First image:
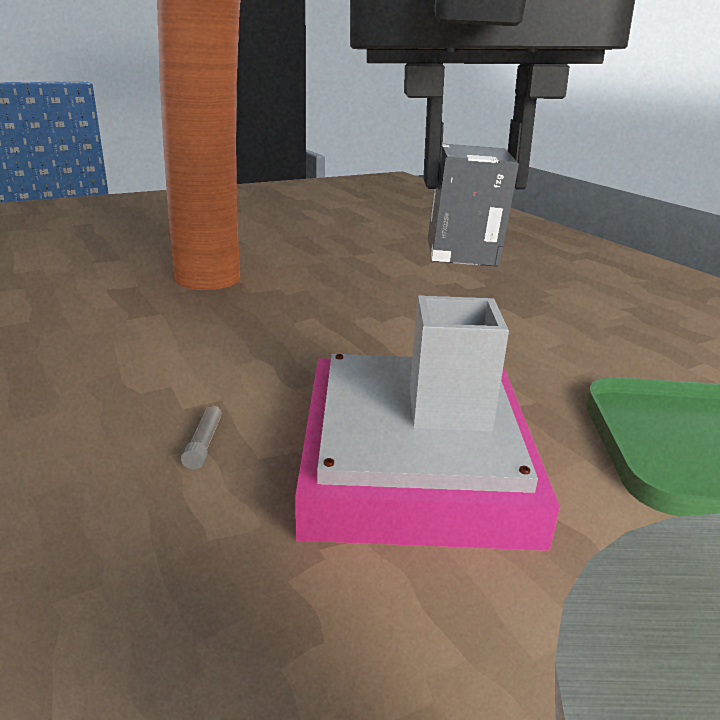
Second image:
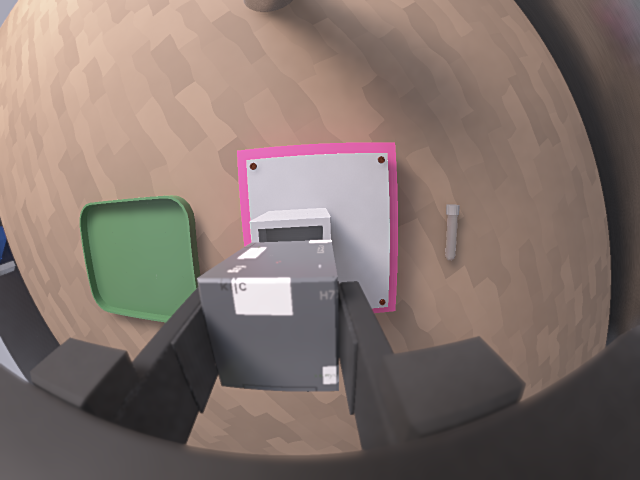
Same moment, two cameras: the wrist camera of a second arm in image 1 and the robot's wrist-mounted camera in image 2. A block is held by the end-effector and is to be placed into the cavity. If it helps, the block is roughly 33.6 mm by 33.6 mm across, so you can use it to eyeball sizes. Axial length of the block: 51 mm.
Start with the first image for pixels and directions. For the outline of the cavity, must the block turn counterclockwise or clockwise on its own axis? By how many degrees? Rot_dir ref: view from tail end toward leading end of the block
1° counterclockwise

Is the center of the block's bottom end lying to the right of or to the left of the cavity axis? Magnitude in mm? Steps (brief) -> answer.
Leading end at (461, 253), cavity at (460, 311)
Gap along the axis ≈ 32.7 mm
Pushed straight in, it lands at (455, 311)
Its miss has a component of 5.5 px left
Scale that way ≈ 1.86 px/mm
Offset = 5.5 / 1.86 = 3.0 mm
Answer: 3.0 mm left

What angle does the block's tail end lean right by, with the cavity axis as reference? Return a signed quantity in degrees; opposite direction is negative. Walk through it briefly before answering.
Leading end at (461, 253)
50 mm back along its center line: (477, 154)
If it were straight, that would be at (473, 153)
The difference has a component of 4.2 px right
At about 2.1 px/mm, that's 4.2 / 2.1 = 2.0 mm
Its tail end leans asin(2.0 / 50) = 2° that way, so its leading end points left
Answer: 2
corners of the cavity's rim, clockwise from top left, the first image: (425, 298), (487, 300), (498, 326), (431, 323)
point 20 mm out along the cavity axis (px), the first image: (464, 276)
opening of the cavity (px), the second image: (292, 258)
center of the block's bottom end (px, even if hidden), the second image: (292, 279)
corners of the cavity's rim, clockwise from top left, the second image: (258, 229), (322, 225), (325, 286), (264, 289)
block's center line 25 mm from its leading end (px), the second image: (284, 302)
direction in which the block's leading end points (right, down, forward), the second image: [0.03, -0.15, 0.99]
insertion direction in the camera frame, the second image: [-0.01, -0.18, 0.98]
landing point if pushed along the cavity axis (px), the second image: (297, 259)
